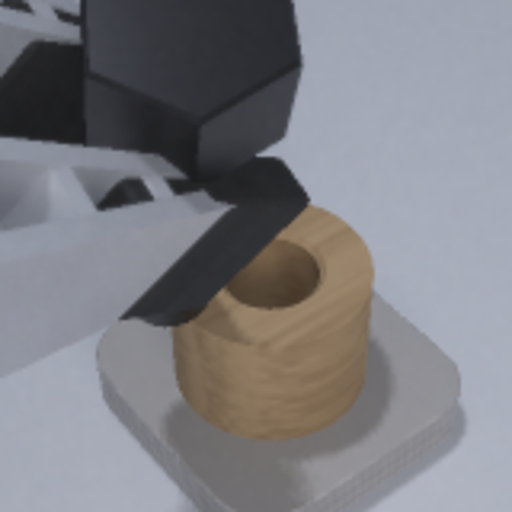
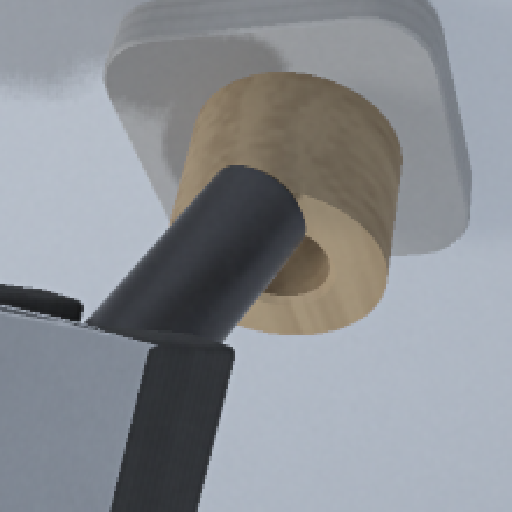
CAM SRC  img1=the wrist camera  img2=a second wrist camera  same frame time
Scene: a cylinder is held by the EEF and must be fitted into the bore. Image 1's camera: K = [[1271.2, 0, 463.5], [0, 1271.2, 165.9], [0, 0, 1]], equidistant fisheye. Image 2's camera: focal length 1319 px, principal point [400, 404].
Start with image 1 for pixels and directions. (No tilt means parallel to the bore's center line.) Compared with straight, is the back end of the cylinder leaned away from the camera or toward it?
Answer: Toward the camera

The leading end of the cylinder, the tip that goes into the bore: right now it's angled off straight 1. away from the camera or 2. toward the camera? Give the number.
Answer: 1

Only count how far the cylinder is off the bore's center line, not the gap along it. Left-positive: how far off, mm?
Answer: 14 mm

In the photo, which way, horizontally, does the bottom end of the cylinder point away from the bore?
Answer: Left

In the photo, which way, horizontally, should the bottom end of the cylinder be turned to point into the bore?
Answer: Right

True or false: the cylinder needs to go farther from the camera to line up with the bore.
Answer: True

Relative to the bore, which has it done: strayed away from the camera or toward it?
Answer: toward
